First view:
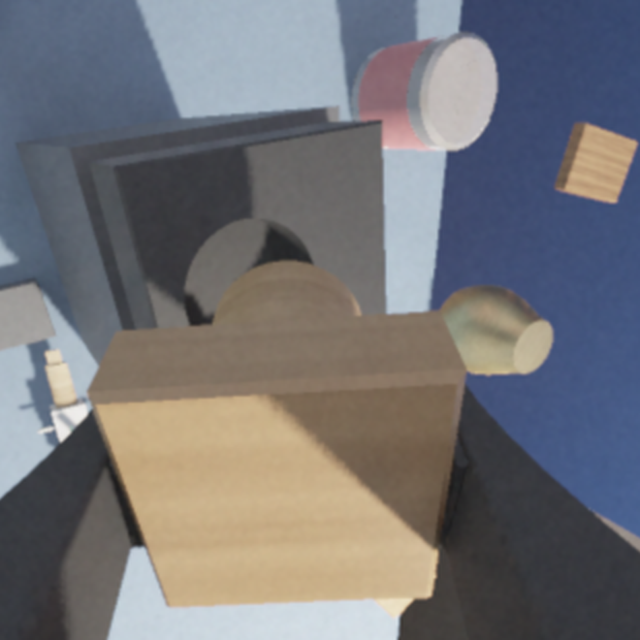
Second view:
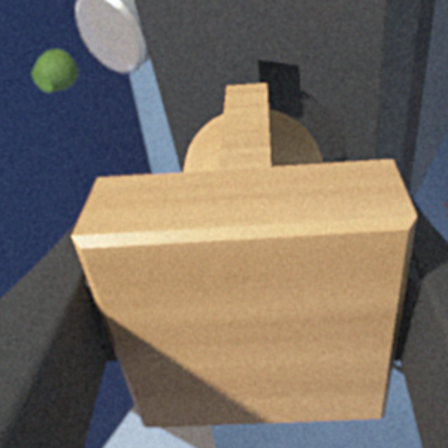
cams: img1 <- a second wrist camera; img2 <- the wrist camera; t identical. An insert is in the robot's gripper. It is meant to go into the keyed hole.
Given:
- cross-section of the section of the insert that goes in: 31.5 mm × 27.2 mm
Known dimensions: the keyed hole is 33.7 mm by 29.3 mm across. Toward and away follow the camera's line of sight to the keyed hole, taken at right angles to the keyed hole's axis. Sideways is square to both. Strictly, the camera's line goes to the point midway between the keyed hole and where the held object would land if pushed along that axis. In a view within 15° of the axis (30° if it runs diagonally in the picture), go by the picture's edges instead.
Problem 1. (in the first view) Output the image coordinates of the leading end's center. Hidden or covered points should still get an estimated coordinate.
(288, 330)
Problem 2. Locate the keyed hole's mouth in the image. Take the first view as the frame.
(254, 295)
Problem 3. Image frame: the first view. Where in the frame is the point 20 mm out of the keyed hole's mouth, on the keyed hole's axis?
(303, 321)
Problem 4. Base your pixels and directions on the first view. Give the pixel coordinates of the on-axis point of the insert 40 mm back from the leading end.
(287, 482)
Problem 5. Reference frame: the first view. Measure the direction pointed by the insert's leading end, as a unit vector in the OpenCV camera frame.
[0.00, -0.64, 0.77]
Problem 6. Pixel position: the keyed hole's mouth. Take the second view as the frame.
(284, 144)
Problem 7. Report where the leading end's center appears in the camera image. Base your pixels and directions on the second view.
(253, 169)
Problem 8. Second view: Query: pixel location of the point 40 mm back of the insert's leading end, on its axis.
(254, 314)
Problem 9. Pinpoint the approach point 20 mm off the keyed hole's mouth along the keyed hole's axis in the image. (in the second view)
(240, 199)
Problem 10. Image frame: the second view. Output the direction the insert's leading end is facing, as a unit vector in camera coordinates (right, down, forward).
[0.00, -0.64, 0.77]
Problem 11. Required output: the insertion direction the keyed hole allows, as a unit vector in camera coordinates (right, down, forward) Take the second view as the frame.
[0.48, -0.68, 0.56]
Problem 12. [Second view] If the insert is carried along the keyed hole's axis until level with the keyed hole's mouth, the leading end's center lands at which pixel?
(285, 131)
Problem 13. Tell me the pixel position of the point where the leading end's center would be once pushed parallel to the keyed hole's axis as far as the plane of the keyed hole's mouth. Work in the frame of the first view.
(255, 311)
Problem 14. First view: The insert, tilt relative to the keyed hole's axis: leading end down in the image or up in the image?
Up
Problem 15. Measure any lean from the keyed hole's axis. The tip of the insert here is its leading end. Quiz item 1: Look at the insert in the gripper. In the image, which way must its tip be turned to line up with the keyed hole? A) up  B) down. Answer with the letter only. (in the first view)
B
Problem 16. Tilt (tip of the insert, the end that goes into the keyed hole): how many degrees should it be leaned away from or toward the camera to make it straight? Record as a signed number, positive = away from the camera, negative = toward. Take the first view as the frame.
-19°
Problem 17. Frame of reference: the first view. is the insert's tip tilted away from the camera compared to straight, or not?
yes
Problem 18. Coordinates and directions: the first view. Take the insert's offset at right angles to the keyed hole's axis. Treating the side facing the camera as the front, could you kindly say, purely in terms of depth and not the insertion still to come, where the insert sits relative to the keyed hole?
Behind it
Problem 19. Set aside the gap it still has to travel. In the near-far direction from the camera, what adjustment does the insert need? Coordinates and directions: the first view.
Move it nearer the camera.
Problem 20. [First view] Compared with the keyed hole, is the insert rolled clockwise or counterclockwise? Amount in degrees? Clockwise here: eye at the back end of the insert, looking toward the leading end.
Clockwise, 1°
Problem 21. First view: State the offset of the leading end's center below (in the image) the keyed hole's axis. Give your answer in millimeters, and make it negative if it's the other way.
3
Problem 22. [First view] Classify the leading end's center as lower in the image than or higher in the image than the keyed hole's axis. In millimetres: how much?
Lower, 3 mm
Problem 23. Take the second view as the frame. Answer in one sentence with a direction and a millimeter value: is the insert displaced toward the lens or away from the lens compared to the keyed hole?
It is displaced 3 mm toward the lens.
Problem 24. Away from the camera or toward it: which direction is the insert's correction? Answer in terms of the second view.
Away from the camera.
